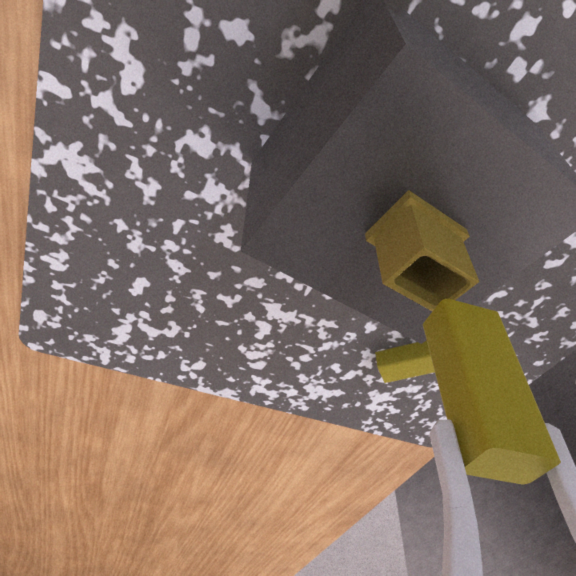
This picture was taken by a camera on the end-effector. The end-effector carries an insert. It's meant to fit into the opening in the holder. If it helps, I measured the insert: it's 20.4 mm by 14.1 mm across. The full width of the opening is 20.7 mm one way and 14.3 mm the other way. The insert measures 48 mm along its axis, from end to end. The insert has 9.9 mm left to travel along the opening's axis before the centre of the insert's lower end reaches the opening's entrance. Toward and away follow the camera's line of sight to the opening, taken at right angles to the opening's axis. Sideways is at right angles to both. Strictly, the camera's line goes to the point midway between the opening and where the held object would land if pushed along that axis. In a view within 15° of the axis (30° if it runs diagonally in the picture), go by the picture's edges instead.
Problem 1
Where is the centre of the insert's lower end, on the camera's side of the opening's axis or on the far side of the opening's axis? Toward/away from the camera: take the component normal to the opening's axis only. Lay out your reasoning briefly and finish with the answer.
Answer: Tip at [460, 319], opening at [431, 283]
Gap along the axis ≈ 9.9 mm
Pushed straight in, it lands at [452, 297]
Its miss has a component of 19.4 px away from the camera
Scale that way ≈ 2.12 px/mm
Offset = 19.4 / 2.12 = 9.2 mm
Answer: Far side
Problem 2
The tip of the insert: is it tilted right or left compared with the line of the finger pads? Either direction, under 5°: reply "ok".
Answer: ok
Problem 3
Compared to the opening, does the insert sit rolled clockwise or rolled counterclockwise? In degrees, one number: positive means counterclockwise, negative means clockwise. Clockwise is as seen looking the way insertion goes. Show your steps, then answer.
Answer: Across its tip, its midline runs from [431, 312] to [488, 326]
Matched to the opening, that would run from [437, 306] to [482, 332]
So it's rolled about 16° counterclockwise
Answer: 16
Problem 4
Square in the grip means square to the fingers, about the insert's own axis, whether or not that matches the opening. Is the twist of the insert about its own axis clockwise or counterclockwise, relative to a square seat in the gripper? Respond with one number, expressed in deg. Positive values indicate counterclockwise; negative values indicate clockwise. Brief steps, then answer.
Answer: Across its tip, its midline runs from [431, 312] to [488, 326]
Square in the fingers, that would run from [428, 318] to [492, 320]
So it's rolled about 16° clockwise
Answer: -16
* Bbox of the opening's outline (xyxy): [391, 255, 470, 309]
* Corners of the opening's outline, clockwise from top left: [391, 283], [424, 255], [470, 283], [437, 309]
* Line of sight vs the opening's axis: 45°
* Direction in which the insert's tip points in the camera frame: [0.01, -0.69, 0.72]
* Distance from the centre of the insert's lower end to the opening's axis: 10.5 mm
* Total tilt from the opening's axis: 0°
